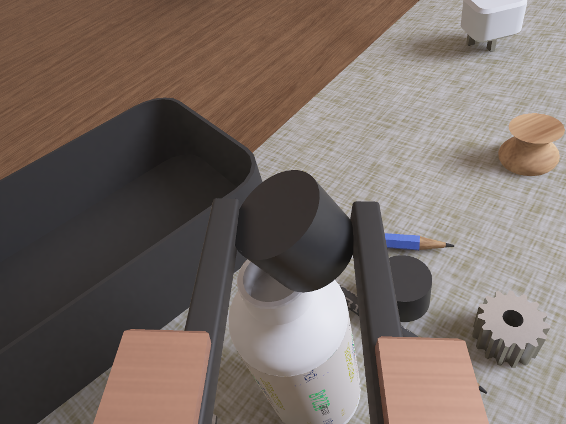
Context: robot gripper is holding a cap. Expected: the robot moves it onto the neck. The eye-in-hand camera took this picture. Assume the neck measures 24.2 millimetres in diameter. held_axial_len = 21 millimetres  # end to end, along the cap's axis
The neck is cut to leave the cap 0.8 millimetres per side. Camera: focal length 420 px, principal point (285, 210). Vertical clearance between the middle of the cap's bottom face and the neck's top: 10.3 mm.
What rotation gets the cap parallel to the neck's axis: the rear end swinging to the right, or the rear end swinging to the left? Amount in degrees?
right, 23 deg
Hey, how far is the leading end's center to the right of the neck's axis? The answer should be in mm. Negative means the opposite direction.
15
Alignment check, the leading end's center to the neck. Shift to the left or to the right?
left
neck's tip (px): (272, 275)
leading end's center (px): (313, 248)
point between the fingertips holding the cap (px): (295, 208)
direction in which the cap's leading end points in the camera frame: [0.55, 0.52, 0.65]
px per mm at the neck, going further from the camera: 2.5
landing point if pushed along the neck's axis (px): (318, 268)
